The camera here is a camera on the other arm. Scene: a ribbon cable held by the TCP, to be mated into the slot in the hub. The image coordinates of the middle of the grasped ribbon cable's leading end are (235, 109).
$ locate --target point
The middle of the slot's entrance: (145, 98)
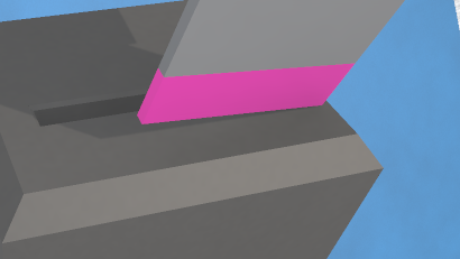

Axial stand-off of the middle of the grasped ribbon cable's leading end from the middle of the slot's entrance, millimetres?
1.3 mm
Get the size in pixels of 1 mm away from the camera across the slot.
7.6
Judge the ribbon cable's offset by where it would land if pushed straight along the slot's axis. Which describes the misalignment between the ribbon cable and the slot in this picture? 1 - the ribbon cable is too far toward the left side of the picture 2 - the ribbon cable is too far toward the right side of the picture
2
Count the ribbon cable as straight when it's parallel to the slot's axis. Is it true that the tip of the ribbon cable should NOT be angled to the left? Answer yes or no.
yes
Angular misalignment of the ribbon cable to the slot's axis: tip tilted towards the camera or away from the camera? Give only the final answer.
away
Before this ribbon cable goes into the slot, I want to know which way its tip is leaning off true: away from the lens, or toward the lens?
Away from the lens
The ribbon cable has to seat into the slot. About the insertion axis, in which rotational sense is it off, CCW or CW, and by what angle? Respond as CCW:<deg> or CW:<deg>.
CCW:4
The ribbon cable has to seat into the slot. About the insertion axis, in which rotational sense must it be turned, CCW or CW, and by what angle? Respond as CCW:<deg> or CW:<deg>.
CW:4
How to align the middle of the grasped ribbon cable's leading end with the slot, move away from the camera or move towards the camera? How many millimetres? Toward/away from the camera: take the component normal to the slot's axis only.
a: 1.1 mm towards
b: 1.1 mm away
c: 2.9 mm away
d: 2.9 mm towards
b
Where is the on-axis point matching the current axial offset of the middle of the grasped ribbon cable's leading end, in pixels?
(148, 83)
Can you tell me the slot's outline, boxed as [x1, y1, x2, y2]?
[33, 76, 251, 123]
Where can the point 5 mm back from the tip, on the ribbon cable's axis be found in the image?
(271, 53)
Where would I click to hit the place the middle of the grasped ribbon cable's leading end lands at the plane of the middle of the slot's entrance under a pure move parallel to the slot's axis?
(230, 124)
